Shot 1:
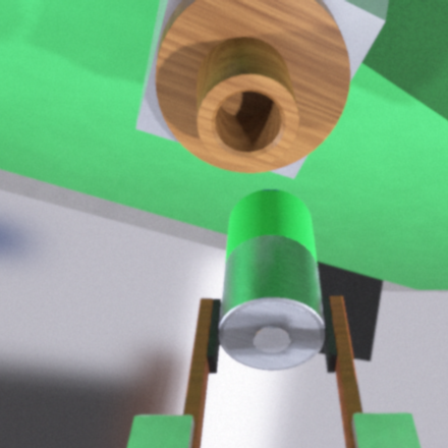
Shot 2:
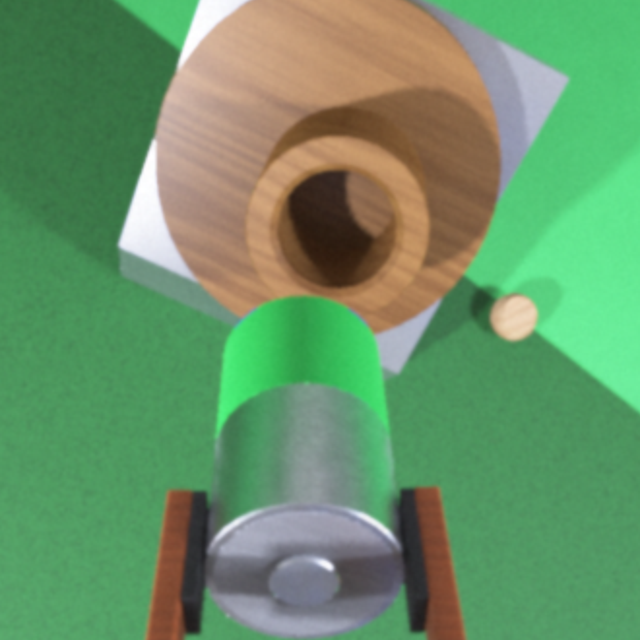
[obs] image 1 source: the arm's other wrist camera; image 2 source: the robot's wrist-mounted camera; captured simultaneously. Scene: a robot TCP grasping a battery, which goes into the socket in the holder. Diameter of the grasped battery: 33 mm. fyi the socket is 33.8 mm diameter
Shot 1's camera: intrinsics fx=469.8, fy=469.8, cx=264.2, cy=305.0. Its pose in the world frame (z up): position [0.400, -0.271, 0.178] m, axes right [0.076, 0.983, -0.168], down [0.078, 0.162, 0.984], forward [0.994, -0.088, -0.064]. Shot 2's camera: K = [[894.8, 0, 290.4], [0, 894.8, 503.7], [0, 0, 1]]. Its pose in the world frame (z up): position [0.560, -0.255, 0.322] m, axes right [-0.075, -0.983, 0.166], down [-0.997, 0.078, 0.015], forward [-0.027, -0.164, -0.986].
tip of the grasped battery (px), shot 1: (270, 225)
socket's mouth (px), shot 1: (248, 125)
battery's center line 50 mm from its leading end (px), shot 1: (271, 312)
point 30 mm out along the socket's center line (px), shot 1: (253, 161)
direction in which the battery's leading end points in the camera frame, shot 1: [0.00, -0.69, 0.72]
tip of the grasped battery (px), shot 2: (301, 362)
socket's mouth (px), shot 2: (336, 233)
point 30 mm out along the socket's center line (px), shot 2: (330, 270)
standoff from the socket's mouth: 77 mm
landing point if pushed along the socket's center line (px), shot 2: (324, 245)
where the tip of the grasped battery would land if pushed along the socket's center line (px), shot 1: (255, 119)
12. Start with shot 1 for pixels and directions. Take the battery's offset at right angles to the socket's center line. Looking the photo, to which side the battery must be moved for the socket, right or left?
Left
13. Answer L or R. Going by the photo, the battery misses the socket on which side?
R
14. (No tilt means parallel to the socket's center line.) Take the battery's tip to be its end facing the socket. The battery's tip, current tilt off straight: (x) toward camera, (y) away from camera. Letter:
y
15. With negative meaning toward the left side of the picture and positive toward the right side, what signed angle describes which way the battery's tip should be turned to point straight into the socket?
-4°
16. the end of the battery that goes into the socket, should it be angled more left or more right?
left
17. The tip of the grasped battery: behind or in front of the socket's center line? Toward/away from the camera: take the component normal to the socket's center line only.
in front
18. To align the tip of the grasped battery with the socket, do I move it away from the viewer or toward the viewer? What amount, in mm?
away, 3 mm
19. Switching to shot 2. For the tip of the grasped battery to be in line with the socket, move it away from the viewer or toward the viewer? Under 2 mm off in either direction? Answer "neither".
toward
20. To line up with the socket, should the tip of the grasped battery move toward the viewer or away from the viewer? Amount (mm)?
toward, 4 mm
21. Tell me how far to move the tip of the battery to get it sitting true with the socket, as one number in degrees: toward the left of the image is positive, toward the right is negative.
-7°
